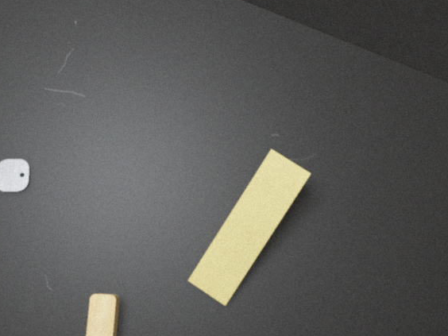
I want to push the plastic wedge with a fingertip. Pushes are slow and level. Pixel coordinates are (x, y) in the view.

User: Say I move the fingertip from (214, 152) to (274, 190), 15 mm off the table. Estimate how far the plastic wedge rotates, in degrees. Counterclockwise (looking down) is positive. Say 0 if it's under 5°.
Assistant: -29
